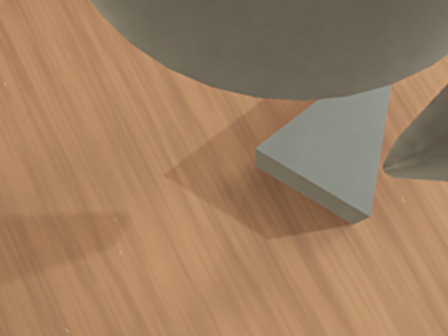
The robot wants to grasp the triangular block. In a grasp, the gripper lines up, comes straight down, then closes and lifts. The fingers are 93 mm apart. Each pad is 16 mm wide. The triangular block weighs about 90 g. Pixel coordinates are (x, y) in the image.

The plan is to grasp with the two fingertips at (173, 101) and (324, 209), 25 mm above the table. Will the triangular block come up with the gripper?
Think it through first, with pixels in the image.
Way in: a finger hits the triangular block at (336, 196).
Answer: No.
